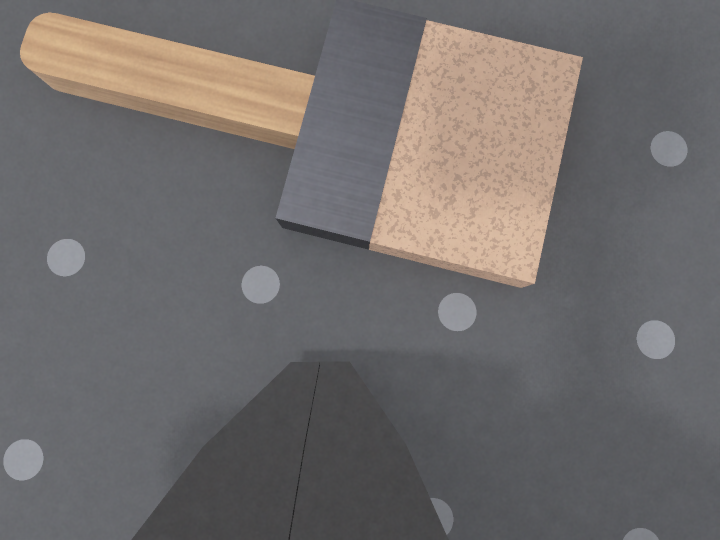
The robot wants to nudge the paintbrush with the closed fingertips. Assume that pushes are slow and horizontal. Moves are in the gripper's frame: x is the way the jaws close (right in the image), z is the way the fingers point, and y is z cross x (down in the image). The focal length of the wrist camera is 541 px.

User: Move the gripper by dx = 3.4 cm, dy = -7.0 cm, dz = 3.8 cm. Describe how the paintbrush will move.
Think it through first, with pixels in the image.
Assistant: The push goes from [321, 376] to [437, 94].
In the image, it goes mostly up.
The center of mass is at [348, 124].
The push's line passes right of the center of mass.
Pushing up, right of the center of mass, turns it counterclockwise.
Answer: It slides, and turns counterclockwise by about 35° (seen from above).
